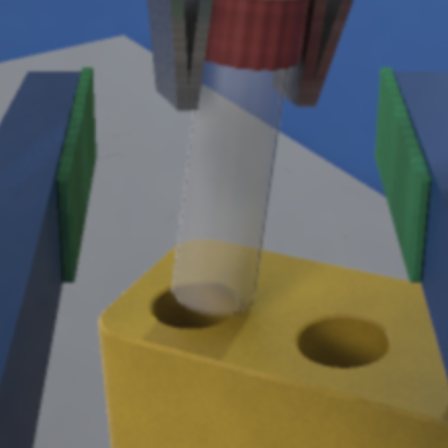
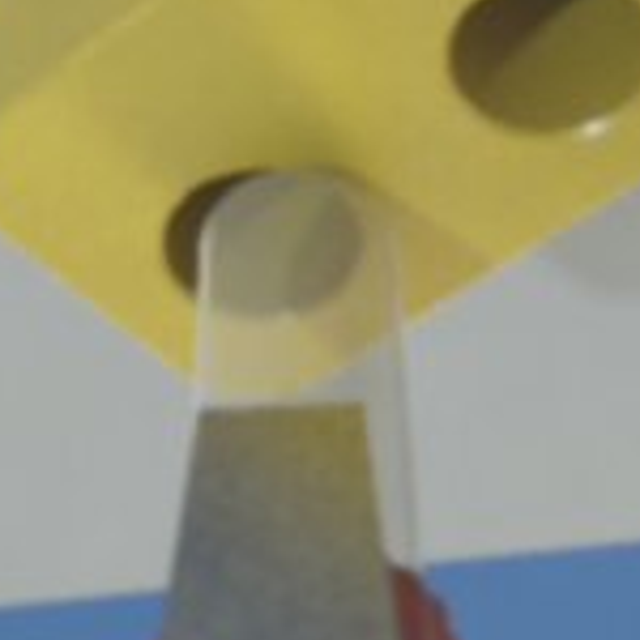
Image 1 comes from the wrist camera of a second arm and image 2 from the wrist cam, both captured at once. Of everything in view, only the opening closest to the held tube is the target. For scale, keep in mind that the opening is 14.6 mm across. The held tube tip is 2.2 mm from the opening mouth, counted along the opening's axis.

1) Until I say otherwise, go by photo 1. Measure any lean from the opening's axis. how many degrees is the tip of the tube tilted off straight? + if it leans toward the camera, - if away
+3.0°

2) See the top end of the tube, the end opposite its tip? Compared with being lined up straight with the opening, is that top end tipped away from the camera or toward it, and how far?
Away from the camera, 3.0 degrees.

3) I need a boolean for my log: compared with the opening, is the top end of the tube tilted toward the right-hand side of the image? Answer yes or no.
yes

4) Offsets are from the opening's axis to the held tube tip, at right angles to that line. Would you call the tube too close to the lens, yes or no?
Yes

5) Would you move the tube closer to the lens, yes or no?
No
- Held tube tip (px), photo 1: (212, 297)
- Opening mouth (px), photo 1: (194, 304)
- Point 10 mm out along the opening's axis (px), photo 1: (190, 252)
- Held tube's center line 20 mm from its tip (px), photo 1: (227, 188)
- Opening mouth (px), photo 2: (261, 247)
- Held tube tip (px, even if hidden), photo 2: (298, 244)
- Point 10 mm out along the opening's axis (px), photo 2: (260, 345)
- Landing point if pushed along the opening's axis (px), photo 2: (298, 223)
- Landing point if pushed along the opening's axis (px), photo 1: (213, 308)
